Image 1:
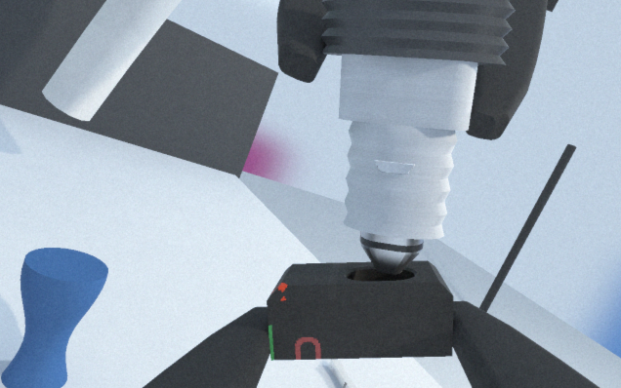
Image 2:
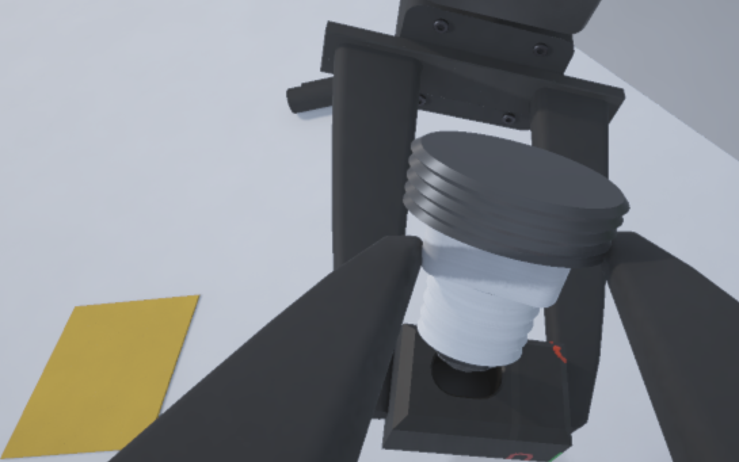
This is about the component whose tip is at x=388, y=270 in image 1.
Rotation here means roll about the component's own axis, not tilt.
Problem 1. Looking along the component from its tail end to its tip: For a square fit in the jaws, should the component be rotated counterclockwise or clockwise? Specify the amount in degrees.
12 deg counterclockwise

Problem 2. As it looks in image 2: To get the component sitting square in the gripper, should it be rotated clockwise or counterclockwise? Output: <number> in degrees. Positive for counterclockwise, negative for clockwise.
12

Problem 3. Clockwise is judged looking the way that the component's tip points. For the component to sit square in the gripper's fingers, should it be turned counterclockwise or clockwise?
Counterclockwise

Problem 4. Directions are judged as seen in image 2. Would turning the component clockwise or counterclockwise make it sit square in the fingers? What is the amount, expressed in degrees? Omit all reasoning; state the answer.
12 deg counterclockwise

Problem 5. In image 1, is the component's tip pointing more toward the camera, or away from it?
Away
